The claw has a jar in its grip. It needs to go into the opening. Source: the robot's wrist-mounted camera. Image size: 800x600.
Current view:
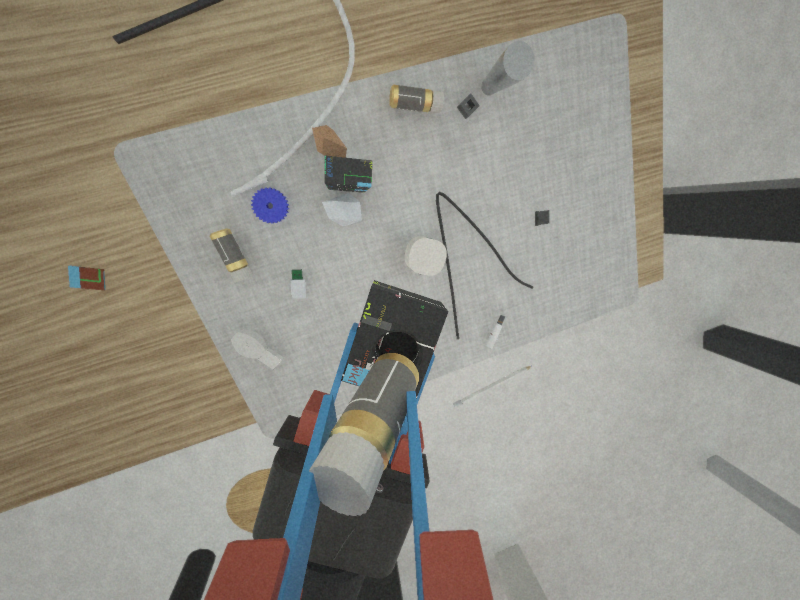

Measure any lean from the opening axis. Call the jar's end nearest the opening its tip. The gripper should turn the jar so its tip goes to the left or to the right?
So the tip goes to the left.
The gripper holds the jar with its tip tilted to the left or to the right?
The tip is tilted to the right.
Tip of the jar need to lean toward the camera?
No
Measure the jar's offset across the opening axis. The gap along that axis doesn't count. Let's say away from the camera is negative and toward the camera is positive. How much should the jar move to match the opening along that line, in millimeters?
+2.5 mm
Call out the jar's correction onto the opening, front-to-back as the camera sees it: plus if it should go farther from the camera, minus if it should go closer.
-2.5 mm
